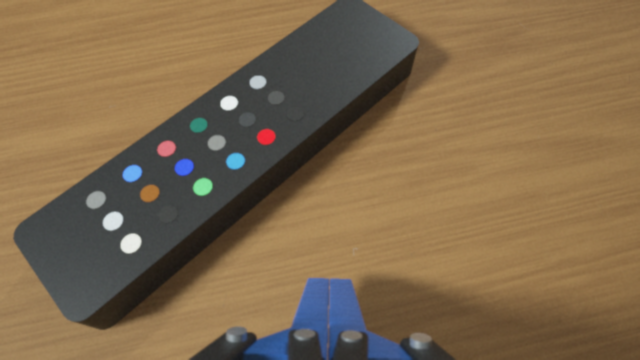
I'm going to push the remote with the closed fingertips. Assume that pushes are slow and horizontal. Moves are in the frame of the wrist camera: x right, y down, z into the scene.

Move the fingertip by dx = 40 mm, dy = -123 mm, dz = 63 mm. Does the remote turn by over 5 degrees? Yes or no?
Yes
